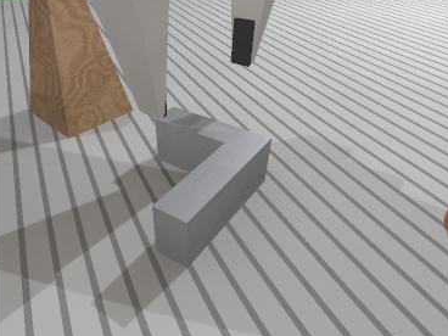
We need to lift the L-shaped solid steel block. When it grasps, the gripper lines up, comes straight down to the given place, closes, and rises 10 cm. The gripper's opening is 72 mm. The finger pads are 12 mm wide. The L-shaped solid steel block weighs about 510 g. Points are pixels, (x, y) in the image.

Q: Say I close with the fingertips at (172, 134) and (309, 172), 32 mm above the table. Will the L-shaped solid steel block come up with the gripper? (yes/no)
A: no
